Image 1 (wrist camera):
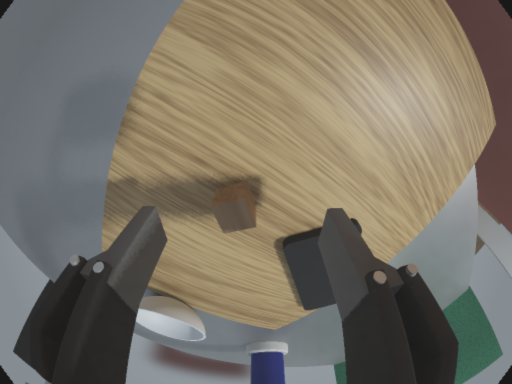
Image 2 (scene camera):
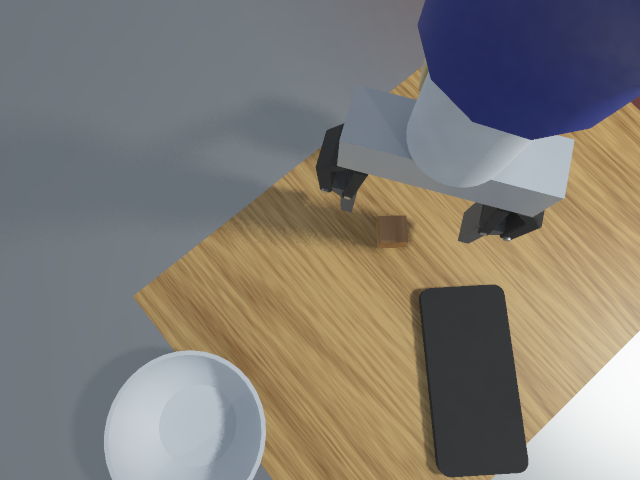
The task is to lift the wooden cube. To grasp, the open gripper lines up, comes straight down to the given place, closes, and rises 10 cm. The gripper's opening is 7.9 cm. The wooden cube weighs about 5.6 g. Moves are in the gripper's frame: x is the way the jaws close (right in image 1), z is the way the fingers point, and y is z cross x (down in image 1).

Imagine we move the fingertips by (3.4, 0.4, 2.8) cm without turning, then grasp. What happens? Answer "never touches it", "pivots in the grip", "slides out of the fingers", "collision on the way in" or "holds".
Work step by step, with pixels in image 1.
Open fingertips: (233, 201) and (355, 201)
Their height above the table: 1.2 cm
Way in: a finger hits the wooden cube at (232, 224).
Answer: collision on the way in
